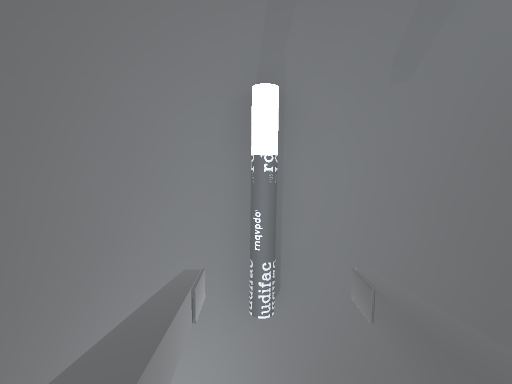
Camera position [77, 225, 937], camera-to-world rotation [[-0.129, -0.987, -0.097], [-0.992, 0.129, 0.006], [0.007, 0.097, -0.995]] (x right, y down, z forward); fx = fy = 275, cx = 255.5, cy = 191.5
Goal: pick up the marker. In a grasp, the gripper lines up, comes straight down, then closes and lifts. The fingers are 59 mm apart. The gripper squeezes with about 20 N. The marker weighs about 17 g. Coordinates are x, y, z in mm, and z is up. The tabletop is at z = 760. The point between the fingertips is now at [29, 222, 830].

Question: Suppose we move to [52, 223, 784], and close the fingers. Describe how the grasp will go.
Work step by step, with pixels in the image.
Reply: Open fingertips: [211, 208] and [316, 208]
Their height above the table: 24 mm
Way in: clear.
Between the pads: nothing. They close 8 mm short of it.
Answer: The fingers miss it, and close on air.

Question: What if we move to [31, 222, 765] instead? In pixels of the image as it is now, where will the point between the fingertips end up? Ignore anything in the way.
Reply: [268, 235]

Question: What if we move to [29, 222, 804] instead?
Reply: [273, 260]

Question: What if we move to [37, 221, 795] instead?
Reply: [272, 239]
